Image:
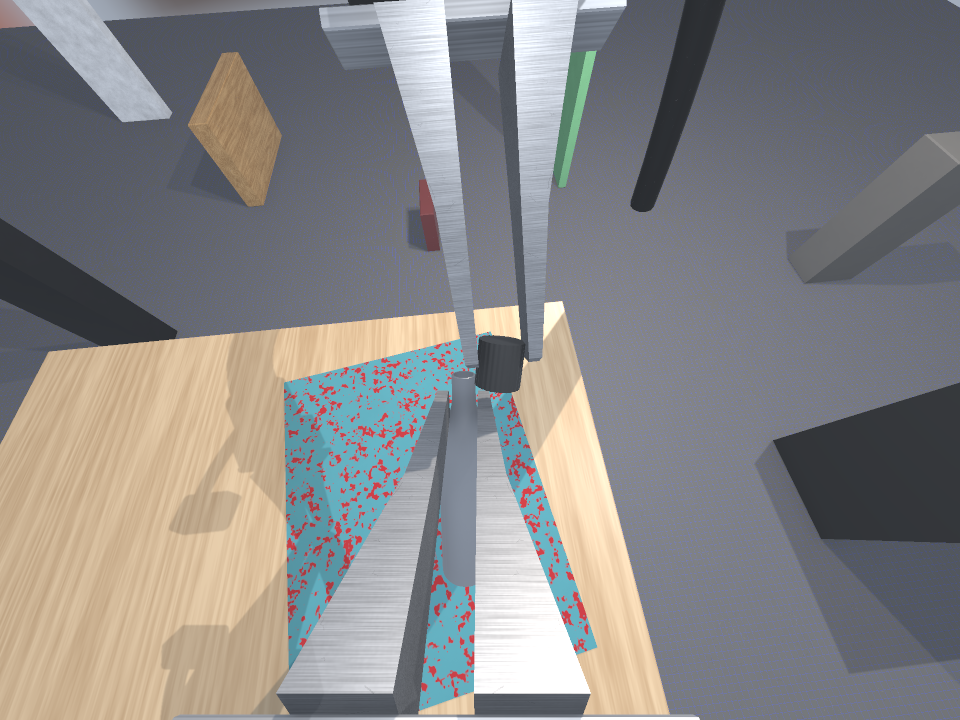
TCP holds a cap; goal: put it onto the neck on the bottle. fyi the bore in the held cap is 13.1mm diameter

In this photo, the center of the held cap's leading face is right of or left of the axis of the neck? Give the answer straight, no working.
right
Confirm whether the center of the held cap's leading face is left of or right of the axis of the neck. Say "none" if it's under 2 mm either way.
right
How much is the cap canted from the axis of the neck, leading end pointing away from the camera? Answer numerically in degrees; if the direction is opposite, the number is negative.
-1
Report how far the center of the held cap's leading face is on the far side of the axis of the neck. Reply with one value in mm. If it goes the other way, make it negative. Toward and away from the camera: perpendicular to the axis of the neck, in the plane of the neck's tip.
-20.6
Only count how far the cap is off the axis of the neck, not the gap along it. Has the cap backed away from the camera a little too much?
No
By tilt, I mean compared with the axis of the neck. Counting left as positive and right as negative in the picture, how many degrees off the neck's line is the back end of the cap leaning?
-6°
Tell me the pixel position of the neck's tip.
(463, 374)
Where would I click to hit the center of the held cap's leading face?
(497, 385)
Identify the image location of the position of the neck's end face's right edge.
(475, 374)
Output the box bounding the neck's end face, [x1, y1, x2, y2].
[451, 370, 475, 378]
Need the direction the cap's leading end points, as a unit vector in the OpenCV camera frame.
[-0.10, 0.96, 0.25]
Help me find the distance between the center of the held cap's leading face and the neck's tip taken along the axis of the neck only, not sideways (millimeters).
2.1
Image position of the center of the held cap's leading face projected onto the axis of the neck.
(463, 370)
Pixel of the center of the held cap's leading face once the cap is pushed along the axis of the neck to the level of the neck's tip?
(497, 389)
